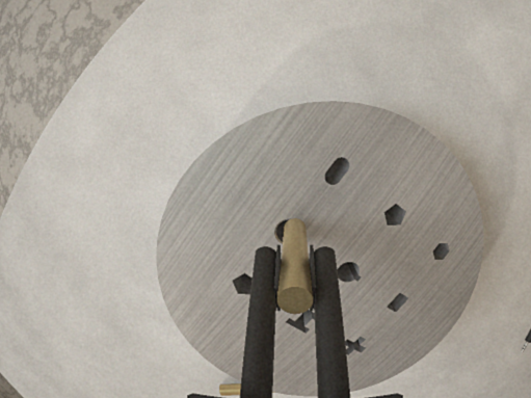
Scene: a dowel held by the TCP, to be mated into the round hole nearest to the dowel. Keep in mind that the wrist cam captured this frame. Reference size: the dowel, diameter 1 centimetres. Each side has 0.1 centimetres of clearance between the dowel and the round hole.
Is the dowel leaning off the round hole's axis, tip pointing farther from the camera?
no
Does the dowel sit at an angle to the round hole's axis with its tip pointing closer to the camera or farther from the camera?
closer
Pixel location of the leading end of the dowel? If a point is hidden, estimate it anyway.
(295,228)
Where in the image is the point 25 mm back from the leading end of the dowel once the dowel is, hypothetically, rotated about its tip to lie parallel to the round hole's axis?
(296,249)
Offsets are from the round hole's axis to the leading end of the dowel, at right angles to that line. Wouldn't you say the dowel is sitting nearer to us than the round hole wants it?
Yes
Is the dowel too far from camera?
No
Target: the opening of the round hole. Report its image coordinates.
(288,232)
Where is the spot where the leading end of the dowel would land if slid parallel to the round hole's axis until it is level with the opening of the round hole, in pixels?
(295,228)
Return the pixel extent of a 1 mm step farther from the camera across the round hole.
2.0
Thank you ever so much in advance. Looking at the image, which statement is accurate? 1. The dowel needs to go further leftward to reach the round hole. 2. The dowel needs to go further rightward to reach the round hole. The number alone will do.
1
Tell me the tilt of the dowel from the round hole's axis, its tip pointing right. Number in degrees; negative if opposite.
1.5
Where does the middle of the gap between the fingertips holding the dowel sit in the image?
(295,258)
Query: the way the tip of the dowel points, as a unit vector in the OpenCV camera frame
[0.00, -0.11, 0.99]
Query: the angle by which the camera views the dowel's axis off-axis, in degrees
21.7
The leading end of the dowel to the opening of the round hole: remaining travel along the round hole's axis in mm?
0 mm
